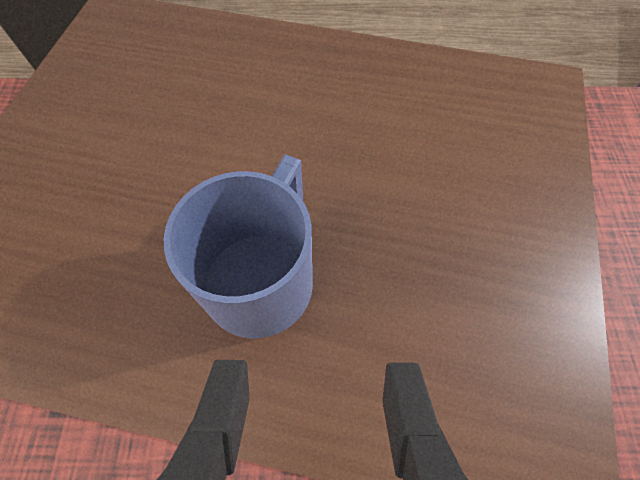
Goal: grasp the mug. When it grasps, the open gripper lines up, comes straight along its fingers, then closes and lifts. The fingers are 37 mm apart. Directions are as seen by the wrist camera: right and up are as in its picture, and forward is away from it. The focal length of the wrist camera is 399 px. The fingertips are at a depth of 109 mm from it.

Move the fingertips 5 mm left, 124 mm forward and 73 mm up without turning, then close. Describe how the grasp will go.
It slips out as the fingers close.

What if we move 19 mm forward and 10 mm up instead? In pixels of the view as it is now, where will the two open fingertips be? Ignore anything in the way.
[259, 328] and [374, 330]

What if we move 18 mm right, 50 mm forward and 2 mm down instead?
[315, 342] and [407, 343]

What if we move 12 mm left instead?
[204, 380] and [339, 382]

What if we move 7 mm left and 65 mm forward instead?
[259, 328] and [343, 329]

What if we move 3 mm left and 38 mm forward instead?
[258, 344] and [358, 346]

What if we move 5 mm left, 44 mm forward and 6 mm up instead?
[256, 325] and [352, 326]

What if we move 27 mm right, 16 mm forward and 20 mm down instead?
[343, 426] and [462, 428]
